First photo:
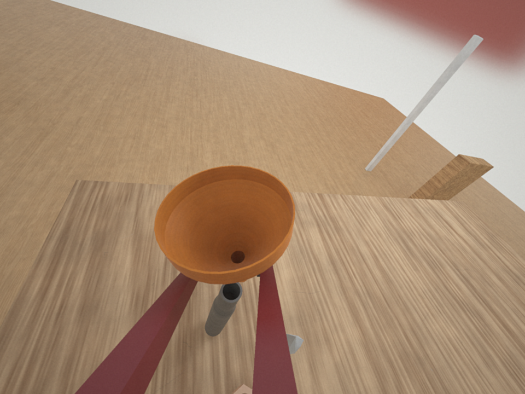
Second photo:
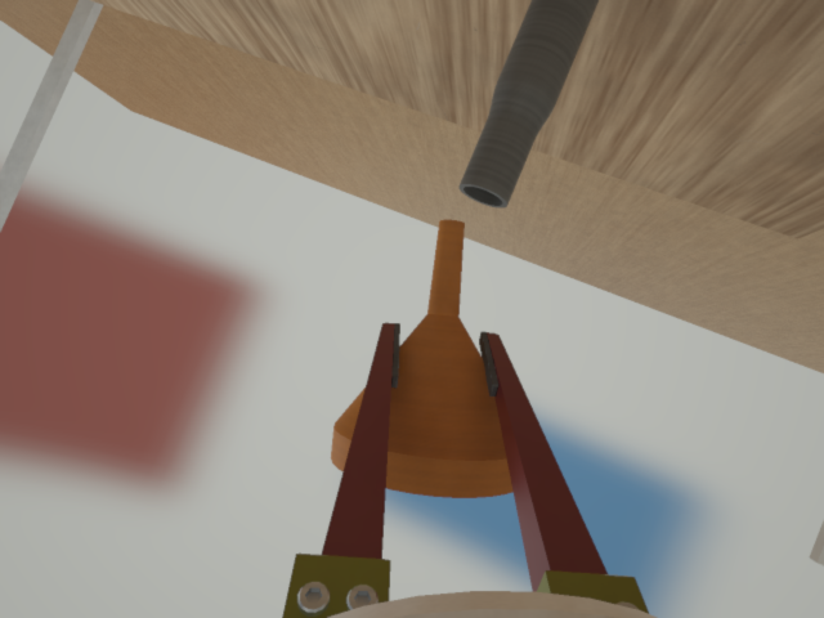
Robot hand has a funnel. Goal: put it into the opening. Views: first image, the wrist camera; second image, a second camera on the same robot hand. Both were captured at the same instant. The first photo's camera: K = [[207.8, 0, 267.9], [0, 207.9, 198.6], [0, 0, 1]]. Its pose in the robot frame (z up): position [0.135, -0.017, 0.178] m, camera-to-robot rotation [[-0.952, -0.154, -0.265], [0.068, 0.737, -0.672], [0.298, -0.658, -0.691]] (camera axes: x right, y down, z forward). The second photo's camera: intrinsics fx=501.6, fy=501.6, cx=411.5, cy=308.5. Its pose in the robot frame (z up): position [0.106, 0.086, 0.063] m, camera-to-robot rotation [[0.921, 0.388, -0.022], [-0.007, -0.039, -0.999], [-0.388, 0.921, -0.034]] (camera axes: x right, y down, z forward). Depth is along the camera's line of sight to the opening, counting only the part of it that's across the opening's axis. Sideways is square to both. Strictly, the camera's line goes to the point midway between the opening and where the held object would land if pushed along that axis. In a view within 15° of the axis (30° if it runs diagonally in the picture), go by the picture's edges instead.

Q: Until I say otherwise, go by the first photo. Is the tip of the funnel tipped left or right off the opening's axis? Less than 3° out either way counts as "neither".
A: Right
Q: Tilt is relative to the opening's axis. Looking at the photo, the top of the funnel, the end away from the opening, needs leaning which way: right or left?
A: right
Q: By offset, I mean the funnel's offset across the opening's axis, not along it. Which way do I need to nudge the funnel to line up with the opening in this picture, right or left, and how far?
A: Left, 2 mm
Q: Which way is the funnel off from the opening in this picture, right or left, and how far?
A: Right, 2 mm
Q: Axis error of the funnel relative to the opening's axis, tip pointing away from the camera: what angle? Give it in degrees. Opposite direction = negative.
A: 7.0
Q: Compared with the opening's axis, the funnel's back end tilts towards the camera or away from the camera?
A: Towards
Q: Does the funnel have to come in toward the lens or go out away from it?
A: in
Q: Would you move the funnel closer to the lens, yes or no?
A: Yes
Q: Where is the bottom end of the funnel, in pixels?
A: (242, 276)
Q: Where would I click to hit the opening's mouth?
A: (231, 290)
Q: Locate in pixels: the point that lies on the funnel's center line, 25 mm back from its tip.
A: (238, 261)
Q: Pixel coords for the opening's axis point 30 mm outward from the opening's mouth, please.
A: (239, 274)
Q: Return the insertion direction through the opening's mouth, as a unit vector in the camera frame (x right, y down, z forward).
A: [-0.30, 0.66, 0.69]
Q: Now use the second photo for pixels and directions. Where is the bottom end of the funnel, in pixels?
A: (451, 222)
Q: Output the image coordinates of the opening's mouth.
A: (482, 196)
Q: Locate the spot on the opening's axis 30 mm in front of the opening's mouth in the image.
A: (446, 282)
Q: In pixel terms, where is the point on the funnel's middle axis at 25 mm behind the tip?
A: (444, 297)
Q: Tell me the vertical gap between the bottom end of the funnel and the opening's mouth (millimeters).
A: 10
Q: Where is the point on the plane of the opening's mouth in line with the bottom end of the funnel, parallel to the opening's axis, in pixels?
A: (463, 194)
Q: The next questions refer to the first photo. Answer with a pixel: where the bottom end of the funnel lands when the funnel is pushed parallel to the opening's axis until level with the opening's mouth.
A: (239, 281)
